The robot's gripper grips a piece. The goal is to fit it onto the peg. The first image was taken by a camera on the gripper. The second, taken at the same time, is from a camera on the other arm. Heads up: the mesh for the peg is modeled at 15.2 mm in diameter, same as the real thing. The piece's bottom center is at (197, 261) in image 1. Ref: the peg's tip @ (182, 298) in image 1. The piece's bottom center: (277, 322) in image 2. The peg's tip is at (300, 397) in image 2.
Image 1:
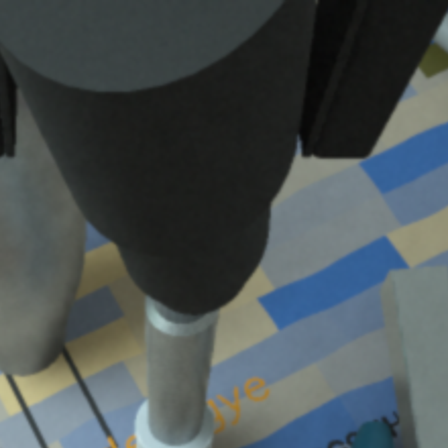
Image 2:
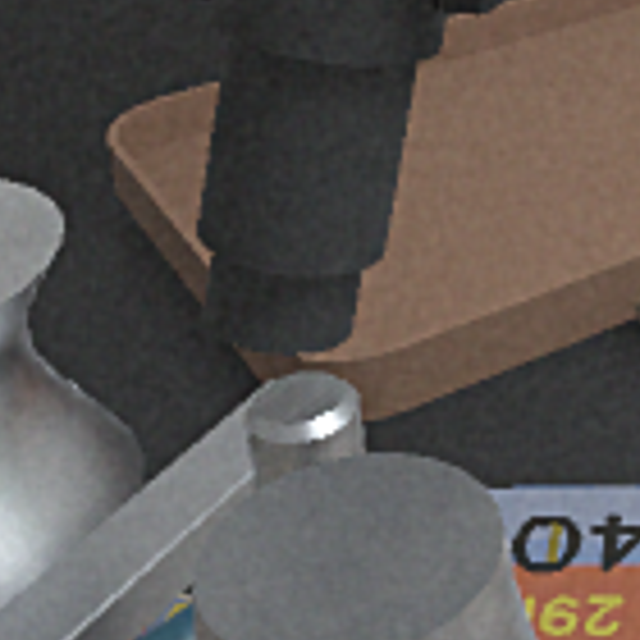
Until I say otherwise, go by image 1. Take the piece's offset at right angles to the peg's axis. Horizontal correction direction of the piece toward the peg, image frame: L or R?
L

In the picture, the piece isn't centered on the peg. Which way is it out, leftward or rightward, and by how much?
Rightward, 2.3 mm

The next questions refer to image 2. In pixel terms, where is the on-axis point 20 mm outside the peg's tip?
(283, 267)

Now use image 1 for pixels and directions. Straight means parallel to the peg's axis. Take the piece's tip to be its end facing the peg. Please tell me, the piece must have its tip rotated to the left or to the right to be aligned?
To the left.

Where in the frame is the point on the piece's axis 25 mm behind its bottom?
(187, 197)

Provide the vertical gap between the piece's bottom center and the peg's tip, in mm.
11.1

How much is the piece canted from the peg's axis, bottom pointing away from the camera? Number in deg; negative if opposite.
16

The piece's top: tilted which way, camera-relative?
Toward the camera.

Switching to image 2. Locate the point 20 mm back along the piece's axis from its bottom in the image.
(301, 181)

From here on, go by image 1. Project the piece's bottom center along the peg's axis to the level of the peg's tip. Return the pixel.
(194, 297)

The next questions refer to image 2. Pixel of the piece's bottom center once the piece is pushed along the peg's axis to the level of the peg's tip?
(287, 393)

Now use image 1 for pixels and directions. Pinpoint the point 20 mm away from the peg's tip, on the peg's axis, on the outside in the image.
(187, 229)

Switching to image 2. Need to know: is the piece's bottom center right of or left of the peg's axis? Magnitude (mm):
1.7 mm left

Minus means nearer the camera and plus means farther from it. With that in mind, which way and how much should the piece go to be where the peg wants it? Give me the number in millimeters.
-1.6 mm
